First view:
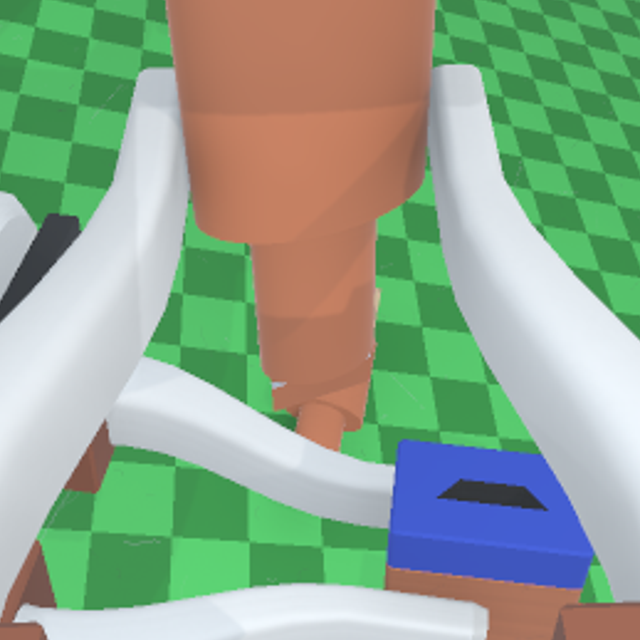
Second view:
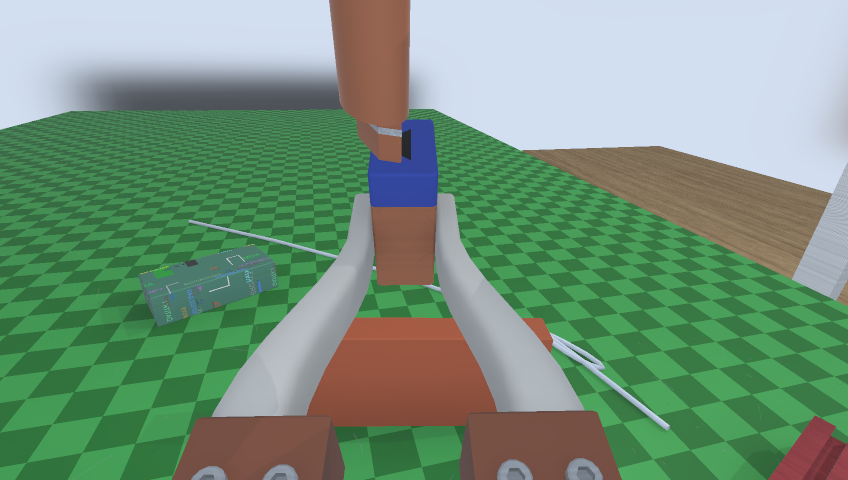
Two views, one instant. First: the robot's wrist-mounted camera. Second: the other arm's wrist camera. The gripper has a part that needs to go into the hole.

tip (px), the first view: [319, 388]
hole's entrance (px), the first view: [492, 493]
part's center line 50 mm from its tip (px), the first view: [307, 33]
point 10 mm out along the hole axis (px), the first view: [502, 444]
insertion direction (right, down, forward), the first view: [-0.04, 0.77, 0.63]
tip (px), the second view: [375, 146]
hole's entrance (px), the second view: [403, 143]
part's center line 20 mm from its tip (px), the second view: [368, 2]
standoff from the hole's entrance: 11.6 mm
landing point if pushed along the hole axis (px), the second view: [379, 206]
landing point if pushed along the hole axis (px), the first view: [318, 447]
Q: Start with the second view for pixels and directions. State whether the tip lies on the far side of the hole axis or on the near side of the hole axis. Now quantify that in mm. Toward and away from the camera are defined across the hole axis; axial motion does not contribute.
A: near side, 22.3 mm
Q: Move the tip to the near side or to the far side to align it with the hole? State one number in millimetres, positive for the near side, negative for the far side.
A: -22.3
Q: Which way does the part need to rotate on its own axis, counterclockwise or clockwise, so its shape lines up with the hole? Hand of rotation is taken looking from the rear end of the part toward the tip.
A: clockwise
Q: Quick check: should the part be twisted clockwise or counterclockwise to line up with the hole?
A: clockwise
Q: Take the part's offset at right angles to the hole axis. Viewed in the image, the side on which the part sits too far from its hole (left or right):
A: Left
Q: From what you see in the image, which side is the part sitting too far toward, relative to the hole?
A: The left
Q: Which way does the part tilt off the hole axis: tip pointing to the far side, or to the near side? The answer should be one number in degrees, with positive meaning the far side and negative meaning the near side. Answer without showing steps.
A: 1
